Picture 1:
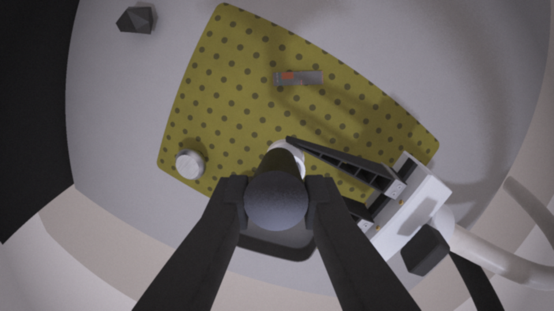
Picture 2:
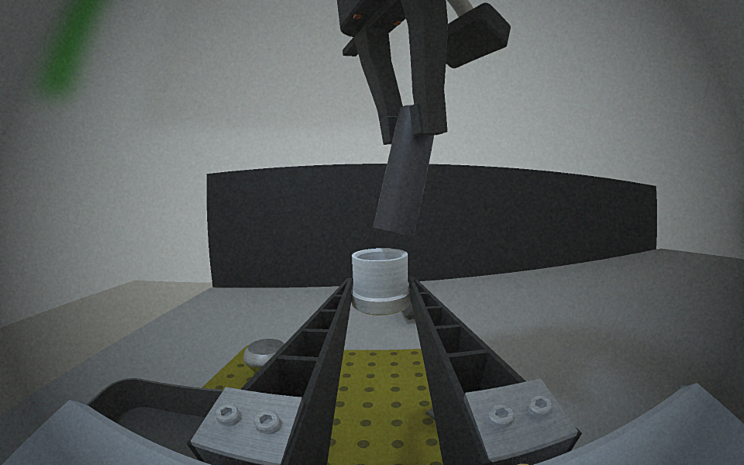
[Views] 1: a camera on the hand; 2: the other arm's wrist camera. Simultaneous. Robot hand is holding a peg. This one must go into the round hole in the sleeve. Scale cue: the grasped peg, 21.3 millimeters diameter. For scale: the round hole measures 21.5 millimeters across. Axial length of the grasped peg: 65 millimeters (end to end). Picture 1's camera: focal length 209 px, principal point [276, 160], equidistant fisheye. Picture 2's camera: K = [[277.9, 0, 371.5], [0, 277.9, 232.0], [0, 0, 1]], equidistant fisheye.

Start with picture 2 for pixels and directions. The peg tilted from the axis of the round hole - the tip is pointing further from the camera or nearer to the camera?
Nearer
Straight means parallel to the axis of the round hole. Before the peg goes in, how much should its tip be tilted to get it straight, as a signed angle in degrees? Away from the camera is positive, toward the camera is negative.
+9°
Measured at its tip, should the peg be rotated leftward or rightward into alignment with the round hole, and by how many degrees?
Rightward, 14°
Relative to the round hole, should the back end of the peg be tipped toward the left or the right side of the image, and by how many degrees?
Toward the left side, 14 degrees
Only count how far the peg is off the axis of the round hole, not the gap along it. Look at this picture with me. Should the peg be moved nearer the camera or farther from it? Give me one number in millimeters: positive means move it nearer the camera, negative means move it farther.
+10 mm
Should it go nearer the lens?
Yes
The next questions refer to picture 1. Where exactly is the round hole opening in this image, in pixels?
[286, 171]
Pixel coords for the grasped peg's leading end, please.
[278, 164]
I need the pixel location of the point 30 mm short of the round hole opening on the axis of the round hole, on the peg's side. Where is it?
[287, 198]
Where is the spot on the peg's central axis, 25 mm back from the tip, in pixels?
[278, 173]
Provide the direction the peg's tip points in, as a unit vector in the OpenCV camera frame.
[0.03, -0.17, 0.98]
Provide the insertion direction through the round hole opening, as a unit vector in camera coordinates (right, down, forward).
[0.01, -0.45, 0.89]
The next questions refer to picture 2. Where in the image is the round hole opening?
[379, 254]
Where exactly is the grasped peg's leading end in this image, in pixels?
[393, 232]
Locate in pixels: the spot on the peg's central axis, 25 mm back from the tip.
[403, 184]
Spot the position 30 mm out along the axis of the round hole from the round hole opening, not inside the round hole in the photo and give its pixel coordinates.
[377, 190]
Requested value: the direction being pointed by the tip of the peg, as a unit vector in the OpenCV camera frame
[-0.22, 0.98, 0.00]
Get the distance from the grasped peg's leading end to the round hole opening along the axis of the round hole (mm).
9
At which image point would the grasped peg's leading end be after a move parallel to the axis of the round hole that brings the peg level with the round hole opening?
[393, 249]
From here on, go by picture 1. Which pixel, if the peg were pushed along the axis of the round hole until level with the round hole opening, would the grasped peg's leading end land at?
[278, 157]
